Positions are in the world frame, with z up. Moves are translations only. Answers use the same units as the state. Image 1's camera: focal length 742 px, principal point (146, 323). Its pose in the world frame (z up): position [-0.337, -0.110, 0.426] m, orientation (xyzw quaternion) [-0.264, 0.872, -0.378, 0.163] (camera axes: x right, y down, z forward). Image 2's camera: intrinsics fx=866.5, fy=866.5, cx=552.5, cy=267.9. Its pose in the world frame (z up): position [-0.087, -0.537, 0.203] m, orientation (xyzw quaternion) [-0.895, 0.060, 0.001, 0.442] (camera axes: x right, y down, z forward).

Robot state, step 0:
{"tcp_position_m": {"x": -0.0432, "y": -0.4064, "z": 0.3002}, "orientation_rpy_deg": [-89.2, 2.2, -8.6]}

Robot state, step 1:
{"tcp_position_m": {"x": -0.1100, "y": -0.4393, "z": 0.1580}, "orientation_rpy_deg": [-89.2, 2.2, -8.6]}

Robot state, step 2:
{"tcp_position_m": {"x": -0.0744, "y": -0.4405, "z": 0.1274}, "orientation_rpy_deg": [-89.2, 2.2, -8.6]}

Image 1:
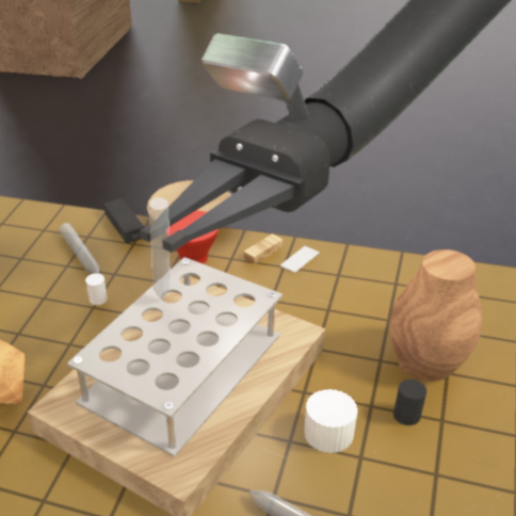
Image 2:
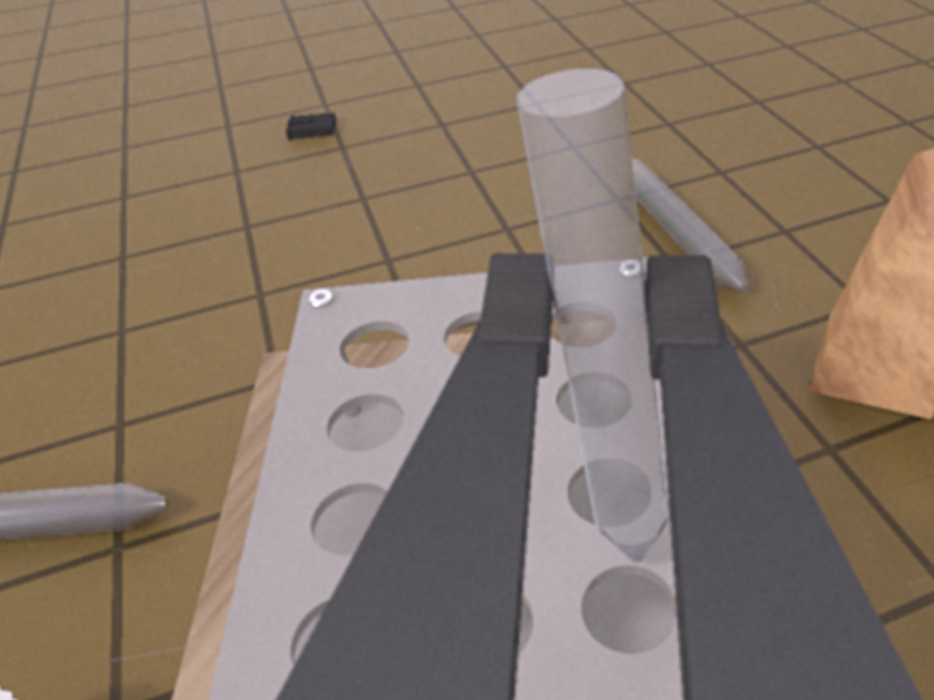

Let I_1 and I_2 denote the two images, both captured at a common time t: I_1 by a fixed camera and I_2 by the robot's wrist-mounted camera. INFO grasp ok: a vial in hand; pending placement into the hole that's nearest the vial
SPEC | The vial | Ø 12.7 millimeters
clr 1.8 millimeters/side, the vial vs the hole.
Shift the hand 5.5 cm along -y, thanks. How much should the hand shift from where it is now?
{"x": 0.0000, "y": -0.0550, "z": 0.0000}

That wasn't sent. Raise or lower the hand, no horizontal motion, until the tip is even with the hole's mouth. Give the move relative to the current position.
{"x": 0.0000, "y": 0.0000, "z": -0.0029}
